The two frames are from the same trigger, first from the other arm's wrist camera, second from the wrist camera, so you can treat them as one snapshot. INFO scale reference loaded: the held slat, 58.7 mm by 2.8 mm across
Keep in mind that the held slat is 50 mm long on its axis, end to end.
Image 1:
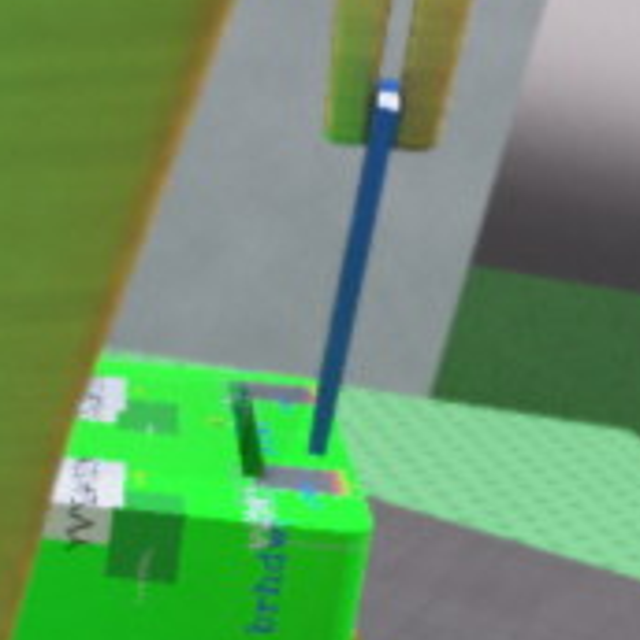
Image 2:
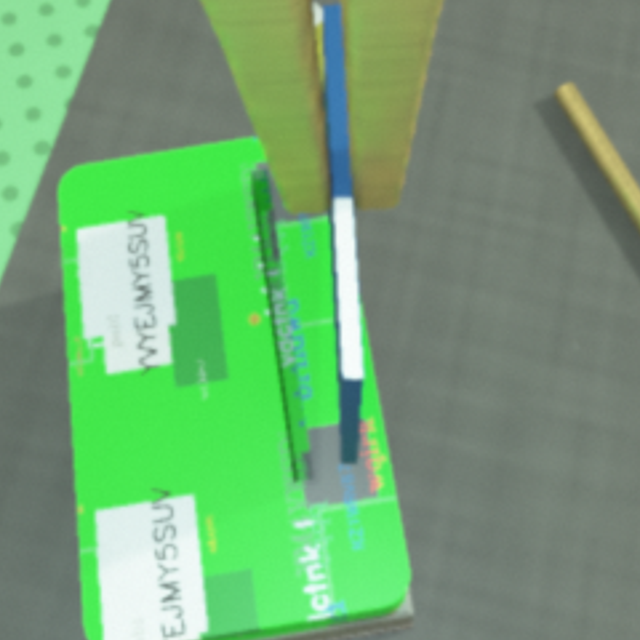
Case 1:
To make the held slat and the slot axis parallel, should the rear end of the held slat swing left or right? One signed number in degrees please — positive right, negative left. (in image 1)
-2.3
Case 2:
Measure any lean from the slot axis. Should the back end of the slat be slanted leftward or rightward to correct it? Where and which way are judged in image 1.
It should be slanted leftward.
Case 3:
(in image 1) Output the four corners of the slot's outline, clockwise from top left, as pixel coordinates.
(226, 380), (248, 382), (267, 479), (242, 476)
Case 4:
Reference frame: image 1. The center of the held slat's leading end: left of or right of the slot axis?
right
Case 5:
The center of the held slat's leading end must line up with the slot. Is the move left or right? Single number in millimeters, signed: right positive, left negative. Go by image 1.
-11.3
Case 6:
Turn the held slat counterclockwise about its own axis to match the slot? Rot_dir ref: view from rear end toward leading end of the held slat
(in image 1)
yes
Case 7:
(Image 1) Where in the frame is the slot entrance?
(245, 425)
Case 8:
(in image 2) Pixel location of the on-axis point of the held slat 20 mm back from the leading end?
(340, 256)
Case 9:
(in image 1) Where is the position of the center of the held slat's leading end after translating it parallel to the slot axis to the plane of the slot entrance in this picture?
(318, 432)
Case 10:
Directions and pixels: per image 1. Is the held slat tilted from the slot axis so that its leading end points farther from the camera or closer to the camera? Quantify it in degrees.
1.9° closer
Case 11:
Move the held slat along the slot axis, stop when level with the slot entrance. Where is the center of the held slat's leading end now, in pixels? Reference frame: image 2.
(340, 304)
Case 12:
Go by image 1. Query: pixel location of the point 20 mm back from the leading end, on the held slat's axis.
(347, 289)
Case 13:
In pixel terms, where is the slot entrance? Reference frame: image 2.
(279, 315)
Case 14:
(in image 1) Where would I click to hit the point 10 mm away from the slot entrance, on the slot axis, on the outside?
(255, 364)
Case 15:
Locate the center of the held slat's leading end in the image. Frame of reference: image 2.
(340, 299)
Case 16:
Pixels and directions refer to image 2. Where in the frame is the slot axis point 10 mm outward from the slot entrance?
(274, 298)
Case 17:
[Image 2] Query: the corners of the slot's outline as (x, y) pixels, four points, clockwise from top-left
(249, 171), (267, 168), (314, 478), (293, 482)
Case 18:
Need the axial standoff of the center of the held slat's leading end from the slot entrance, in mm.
2.8
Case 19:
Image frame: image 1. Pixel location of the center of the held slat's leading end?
(321, 415)
